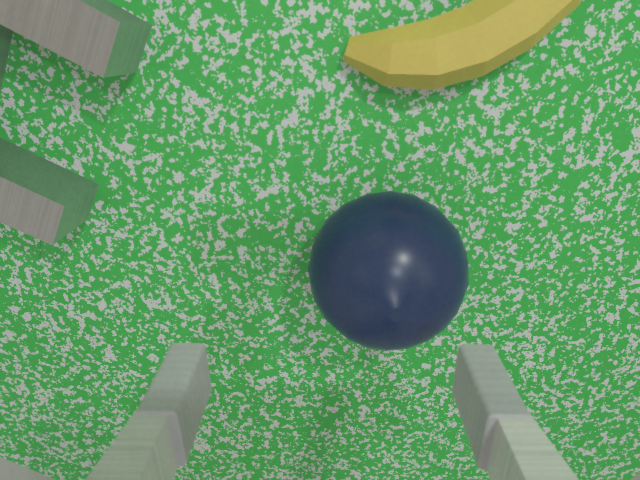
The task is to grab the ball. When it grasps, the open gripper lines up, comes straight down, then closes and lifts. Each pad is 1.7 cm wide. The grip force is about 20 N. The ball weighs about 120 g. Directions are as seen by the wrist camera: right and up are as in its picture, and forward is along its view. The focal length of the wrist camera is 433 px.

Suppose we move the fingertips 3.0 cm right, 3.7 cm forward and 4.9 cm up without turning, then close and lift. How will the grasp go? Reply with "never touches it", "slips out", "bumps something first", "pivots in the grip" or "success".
slips out
